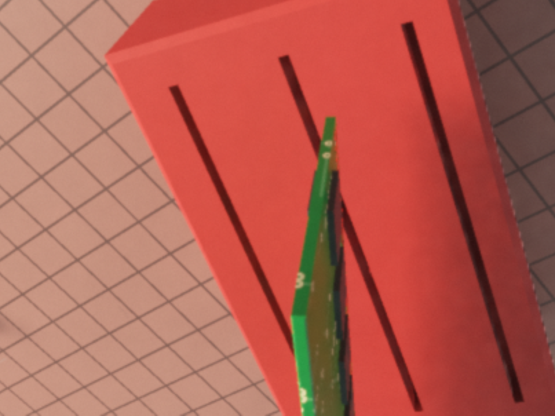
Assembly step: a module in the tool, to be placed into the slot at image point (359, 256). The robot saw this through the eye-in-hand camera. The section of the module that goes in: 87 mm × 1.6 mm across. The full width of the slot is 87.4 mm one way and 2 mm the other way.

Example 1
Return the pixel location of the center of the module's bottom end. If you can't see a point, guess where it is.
(345, 322)

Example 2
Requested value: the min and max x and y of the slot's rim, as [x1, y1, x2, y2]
[281, 63, 421, 406]

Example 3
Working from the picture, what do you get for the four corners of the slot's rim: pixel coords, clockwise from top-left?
(281, 66), (292, 63), (421, 405), (412, 406)

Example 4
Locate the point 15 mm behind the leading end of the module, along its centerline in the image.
(339, 391)

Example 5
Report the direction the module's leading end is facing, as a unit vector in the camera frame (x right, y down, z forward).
[0.18, -0.46, 0.87]

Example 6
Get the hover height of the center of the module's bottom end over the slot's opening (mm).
9.9 mm

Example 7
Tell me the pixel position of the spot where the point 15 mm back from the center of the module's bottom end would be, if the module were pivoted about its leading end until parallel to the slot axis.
(339, 391)

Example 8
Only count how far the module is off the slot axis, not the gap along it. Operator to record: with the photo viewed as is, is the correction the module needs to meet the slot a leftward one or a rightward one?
Rightward

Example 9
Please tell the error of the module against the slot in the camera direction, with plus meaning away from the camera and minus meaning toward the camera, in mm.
+7.3 mm

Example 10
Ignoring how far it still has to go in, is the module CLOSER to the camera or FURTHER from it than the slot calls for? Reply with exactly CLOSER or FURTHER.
FURTHER

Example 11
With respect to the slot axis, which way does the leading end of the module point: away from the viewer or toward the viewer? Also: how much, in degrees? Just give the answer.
0°

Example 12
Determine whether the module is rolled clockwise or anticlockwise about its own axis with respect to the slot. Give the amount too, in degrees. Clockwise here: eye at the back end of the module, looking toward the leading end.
Clockwise, 14°
